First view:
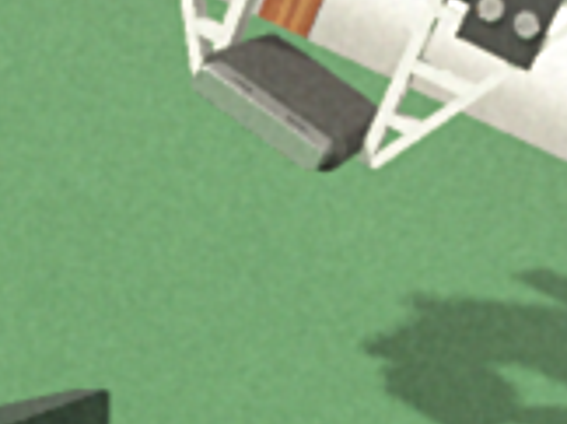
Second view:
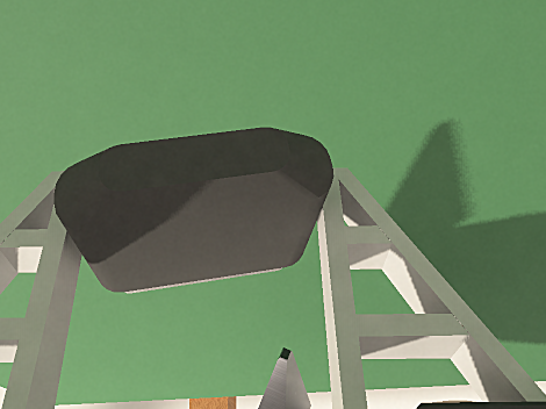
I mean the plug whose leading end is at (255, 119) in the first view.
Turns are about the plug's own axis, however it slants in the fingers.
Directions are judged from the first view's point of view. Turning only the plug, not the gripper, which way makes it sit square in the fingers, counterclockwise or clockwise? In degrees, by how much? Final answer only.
9° counterclockwise
